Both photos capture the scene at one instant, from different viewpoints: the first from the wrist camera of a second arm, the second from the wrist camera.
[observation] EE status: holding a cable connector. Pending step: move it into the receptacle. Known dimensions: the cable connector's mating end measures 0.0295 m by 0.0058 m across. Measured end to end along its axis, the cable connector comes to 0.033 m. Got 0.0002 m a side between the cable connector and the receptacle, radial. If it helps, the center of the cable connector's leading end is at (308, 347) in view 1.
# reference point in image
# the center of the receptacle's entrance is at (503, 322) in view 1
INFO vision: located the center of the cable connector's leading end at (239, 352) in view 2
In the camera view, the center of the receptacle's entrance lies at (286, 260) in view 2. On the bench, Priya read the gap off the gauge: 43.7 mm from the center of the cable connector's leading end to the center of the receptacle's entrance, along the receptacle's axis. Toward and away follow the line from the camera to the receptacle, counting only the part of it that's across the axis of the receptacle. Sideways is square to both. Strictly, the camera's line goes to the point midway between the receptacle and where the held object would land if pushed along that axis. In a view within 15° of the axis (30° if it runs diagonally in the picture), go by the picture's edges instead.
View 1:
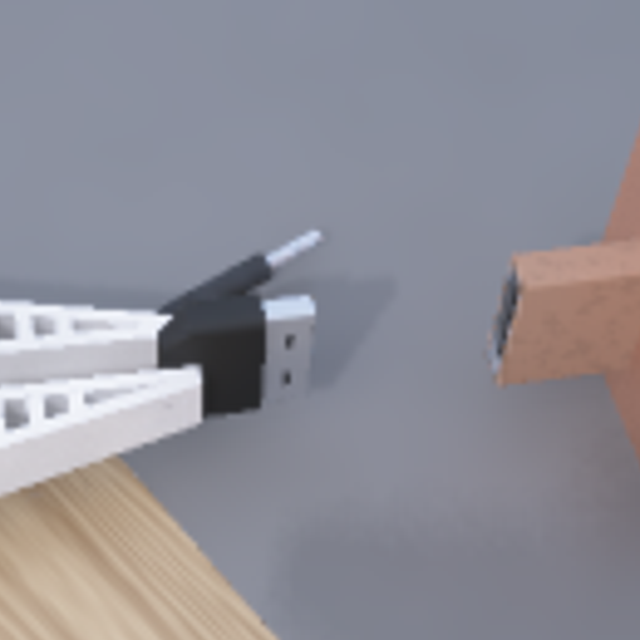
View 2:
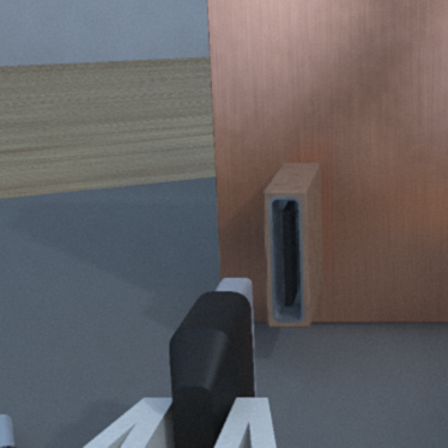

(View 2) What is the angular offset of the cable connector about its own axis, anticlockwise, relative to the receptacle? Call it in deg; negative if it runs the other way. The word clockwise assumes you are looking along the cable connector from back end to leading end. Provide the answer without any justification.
0.0

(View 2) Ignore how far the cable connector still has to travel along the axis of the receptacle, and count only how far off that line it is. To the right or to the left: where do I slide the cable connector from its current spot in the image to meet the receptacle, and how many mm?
To the right, 1.1 mm

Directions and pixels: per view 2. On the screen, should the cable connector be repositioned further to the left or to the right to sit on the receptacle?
It should be repositioned further to the right.

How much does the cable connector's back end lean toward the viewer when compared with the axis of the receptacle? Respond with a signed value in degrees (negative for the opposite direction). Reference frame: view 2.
0.0

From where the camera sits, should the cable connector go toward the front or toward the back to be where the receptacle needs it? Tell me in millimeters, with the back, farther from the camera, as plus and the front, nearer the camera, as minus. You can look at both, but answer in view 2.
-3.9 mm
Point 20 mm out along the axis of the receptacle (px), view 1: (416, 333)
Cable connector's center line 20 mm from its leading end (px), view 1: (220, 358)
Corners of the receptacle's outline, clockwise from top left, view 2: (271, 199), (298, 199), (301, 320), (275, 320)
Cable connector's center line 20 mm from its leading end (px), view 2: (215, 404)
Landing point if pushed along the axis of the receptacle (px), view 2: (276, 273)
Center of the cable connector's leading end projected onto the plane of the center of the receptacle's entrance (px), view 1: (498, 323)
